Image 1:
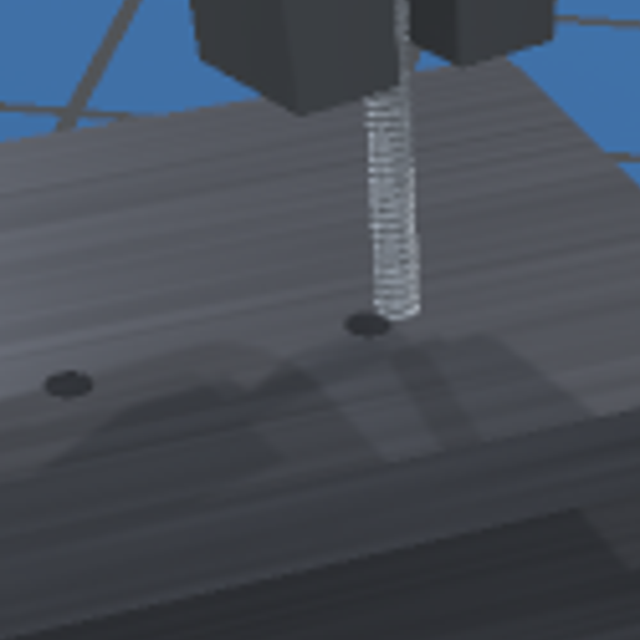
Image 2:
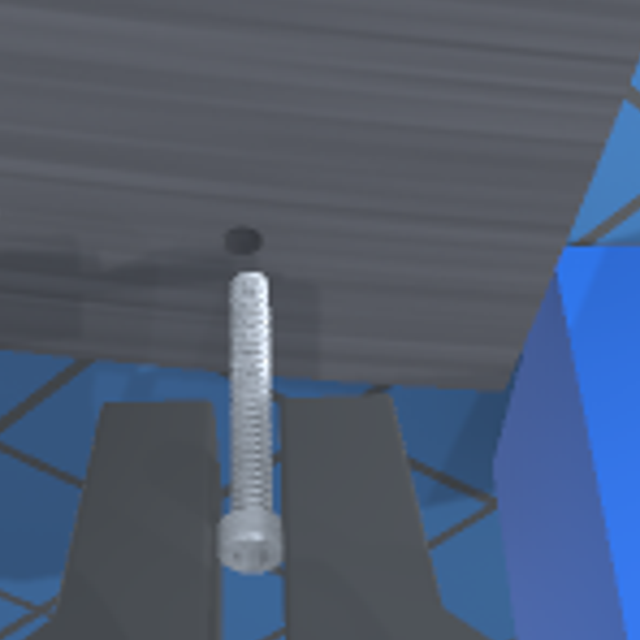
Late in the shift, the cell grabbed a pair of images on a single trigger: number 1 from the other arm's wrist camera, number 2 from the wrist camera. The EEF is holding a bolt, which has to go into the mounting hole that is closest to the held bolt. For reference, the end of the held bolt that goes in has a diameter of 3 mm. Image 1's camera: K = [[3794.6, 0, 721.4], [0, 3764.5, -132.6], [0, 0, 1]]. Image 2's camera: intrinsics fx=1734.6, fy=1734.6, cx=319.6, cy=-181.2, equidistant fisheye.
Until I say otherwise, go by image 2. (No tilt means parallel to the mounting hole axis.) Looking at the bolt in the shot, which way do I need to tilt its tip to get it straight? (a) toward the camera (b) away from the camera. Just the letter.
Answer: a
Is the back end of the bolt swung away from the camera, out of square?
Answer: No
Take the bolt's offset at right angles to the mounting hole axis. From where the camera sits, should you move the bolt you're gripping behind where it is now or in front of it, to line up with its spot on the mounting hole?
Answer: In front
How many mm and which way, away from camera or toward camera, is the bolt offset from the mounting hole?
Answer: 2.7 mm away from the camera.
